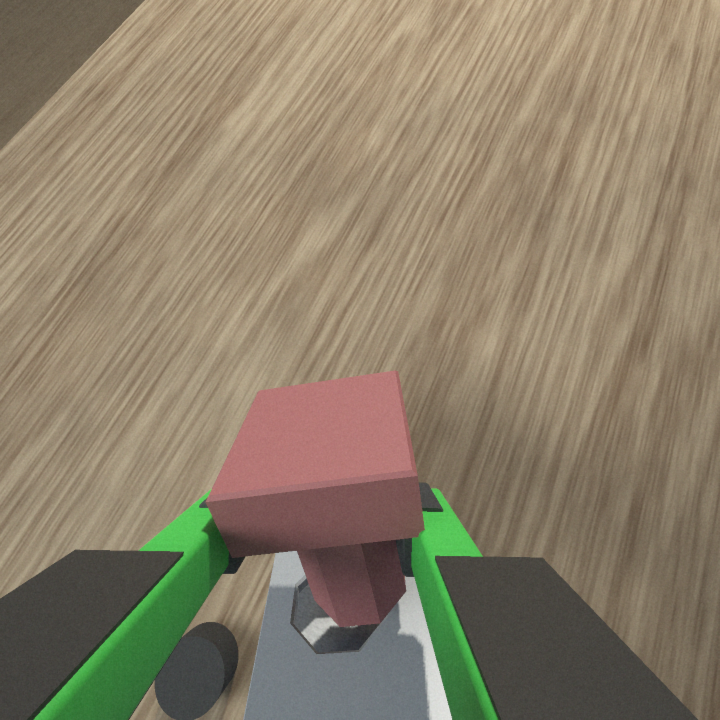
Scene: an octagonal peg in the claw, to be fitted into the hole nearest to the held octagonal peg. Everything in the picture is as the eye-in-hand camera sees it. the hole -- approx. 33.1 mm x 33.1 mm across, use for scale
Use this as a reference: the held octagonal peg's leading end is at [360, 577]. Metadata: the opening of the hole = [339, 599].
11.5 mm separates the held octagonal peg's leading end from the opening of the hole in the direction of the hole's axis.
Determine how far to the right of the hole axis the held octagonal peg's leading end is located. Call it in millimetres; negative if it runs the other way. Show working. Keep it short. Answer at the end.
Tip at [360, 577], hole at [339, 599]
Gap along the axis ≈ 11.5 mm
Pushed straight in, it lands at [361, 596]
Its miss has a component of 22.8 px right
Scale that way ≈ 2.67 px/mm
Offset = 22.8 / 2.67 = 8.5 mm
So: 8.5
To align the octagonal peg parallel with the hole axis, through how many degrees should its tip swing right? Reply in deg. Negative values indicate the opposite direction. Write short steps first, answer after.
Tip at [360, 577]
50 mm back along its center line: [333, 474]
If it were straight, that would be at [351, 472]
The difference has a component of 18.5 px left
At about 3.28 px/mm, that's 18.5 / 3.28 = 5.6 mm
Its rear end leans asin(5.6 / 50) = 6° that way, so its tip points right
So: -6
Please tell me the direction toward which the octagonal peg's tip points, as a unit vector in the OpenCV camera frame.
[0.17, 0.88, 0.44]
